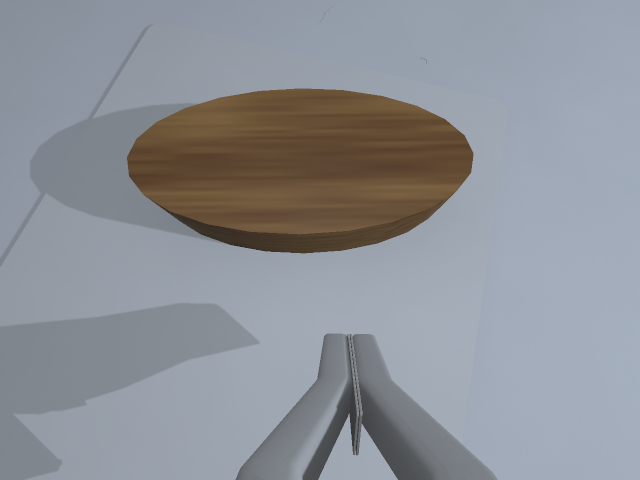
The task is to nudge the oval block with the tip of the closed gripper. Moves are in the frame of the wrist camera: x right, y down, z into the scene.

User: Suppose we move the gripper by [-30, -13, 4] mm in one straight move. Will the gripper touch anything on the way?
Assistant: No.

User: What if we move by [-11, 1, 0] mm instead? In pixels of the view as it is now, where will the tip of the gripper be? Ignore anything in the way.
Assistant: [318, 354]

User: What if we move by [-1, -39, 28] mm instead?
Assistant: [339, 240]

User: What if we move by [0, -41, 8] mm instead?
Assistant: [346, 235]

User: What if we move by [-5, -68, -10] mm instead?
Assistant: [337, 148]
